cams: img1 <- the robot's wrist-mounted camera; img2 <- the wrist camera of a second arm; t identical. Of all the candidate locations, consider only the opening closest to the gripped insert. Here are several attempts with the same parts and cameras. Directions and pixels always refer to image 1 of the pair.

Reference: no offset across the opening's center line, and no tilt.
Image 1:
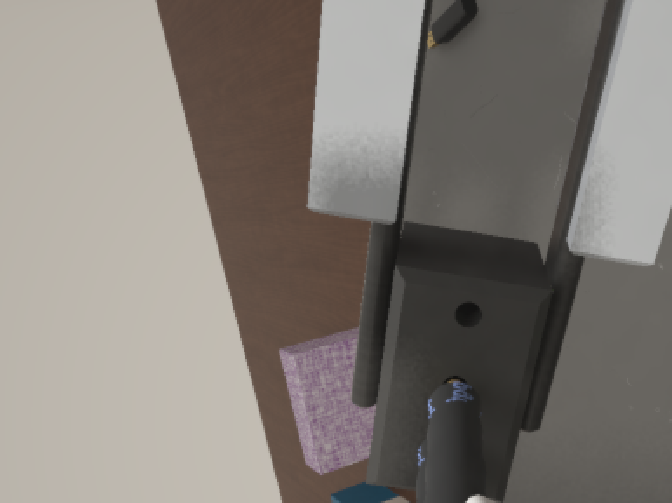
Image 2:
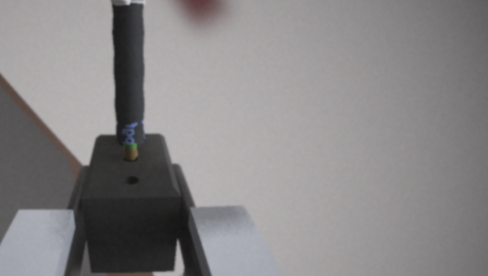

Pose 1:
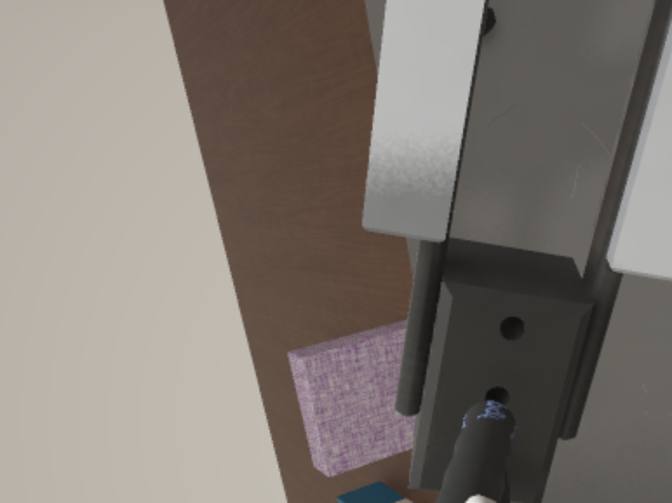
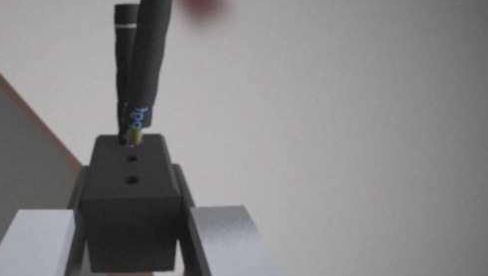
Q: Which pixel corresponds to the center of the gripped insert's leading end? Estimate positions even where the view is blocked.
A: (493, 410)
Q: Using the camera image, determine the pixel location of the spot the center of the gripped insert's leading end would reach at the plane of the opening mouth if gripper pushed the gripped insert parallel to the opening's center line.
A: (492, 396)

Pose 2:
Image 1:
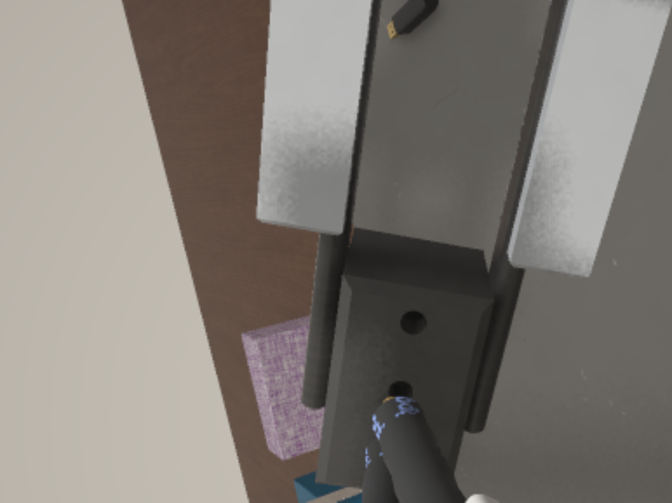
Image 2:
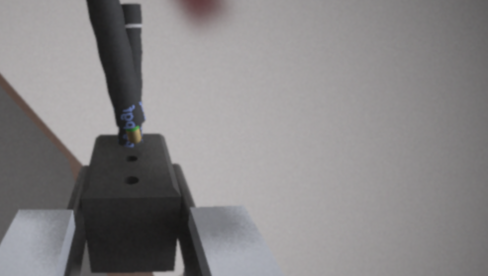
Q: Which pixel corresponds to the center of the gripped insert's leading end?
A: (391, 405)
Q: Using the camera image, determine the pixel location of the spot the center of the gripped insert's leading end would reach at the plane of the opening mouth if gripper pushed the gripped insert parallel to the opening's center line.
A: (392, 389)
